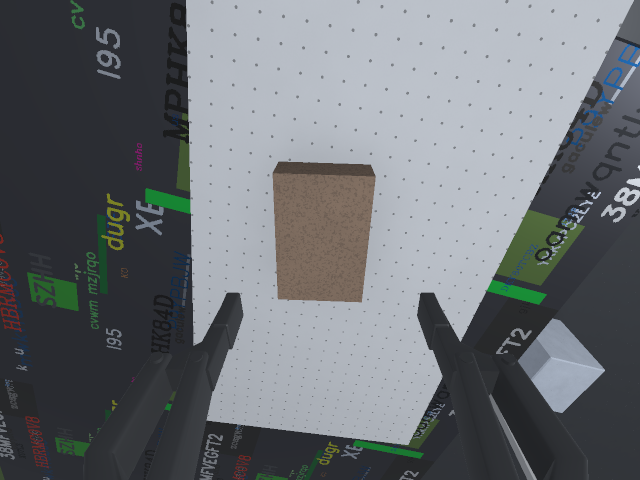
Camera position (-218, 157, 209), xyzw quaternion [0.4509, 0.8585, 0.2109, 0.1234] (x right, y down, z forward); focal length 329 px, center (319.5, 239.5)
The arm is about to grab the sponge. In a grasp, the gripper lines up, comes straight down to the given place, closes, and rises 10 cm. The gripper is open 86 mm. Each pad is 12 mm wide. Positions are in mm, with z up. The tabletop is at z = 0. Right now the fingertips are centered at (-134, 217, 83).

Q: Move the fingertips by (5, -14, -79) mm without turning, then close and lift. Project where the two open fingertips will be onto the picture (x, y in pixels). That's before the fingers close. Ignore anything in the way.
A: (247, 226) and (370, 225)

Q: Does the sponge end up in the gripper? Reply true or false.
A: true

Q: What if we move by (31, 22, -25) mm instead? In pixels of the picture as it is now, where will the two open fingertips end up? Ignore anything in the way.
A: (260, 326) and (401, 326)

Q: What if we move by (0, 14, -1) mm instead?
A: (266, 315) and (438, 315)

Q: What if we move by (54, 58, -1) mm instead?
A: (285, 404) and (429, 405)

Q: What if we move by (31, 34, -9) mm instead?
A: (272, 356) and (422, 357)

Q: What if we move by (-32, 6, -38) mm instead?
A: (294, 228) and (450, 227)

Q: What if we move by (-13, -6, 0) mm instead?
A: (244, 280) and (428, 280)

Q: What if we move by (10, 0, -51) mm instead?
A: (252, 263) and (387, 262)

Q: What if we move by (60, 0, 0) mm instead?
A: (192, 372) and (344, 373)
